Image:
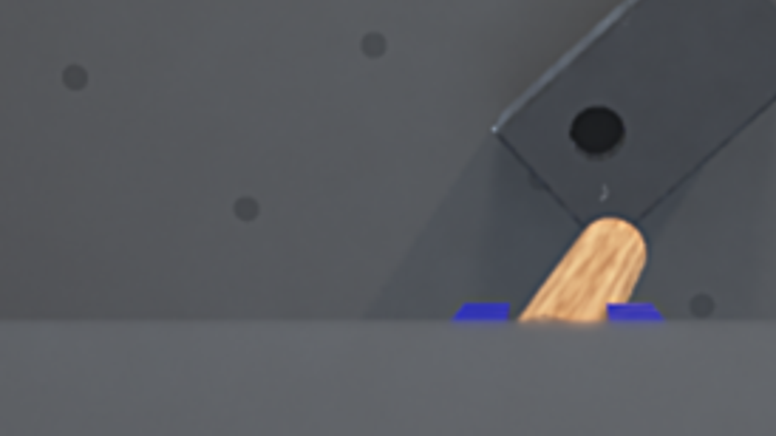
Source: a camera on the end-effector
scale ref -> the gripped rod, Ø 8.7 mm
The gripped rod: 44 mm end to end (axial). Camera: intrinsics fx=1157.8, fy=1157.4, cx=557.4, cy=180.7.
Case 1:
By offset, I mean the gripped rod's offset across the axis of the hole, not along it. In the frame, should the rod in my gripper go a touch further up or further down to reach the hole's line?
up
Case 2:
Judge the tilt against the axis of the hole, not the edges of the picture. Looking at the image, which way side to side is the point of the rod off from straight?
Right
